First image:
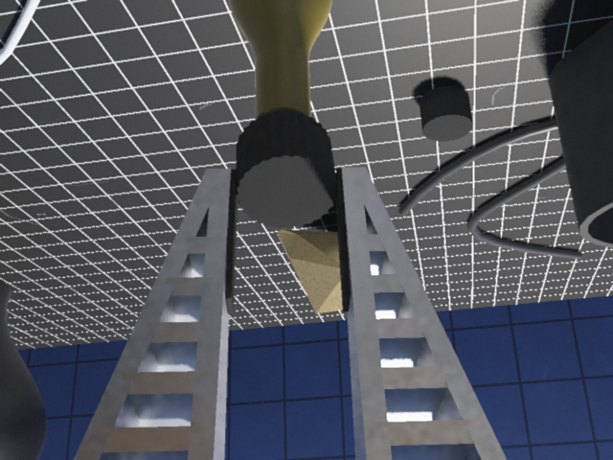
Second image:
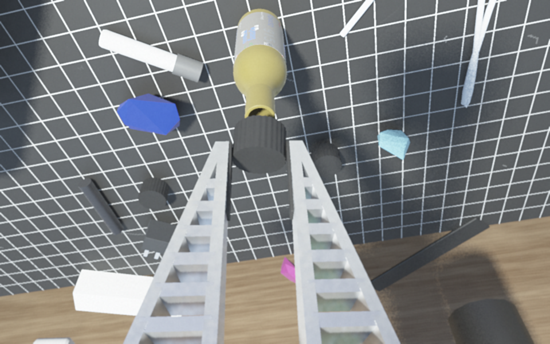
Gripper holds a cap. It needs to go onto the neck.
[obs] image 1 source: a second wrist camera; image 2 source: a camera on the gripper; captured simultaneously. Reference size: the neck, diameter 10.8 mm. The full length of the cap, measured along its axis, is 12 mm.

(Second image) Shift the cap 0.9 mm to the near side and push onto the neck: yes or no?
No. Swing the cap's tail end 2° right and 19° to the near side, pivoting on its leading end. Then make that move, and guide it straight on.

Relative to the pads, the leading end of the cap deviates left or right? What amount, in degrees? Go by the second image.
3° right

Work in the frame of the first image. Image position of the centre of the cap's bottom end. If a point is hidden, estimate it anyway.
[283, 149]

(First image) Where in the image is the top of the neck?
[283, 123]

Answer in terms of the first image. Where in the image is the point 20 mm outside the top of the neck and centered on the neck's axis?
[285, 218]

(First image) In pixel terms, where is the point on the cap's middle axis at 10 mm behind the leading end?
[286, 186]

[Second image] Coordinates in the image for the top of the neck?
[260, 118]

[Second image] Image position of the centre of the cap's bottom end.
[260, 130]

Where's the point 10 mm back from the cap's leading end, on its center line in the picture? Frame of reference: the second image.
[259, 156]

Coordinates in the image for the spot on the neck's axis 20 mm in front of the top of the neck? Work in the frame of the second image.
[260, 155]

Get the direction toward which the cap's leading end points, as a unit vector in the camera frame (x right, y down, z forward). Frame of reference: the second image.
[0.02, -0.88, 0.48]

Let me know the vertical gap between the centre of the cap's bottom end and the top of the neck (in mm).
6.1

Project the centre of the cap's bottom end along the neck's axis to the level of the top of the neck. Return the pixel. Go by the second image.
[260, 120]

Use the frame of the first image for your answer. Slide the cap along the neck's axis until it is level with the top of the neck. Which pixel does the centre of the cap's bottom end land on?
[283, 121]
